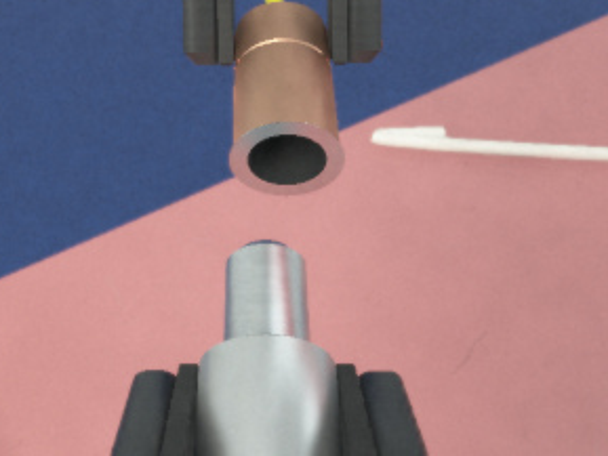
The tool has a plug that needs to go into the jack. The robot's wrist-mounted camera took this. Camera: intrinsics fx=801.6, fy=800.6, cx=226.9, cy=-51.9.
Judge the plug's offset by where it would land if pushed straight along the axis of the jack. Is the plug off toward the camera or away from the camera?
away from the camera
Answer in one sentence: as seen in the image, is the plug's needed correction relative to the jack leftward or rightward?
Its needed correction is rightward.
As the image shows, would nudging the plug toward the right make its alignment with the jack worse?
No
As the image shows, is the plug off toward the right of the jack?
No
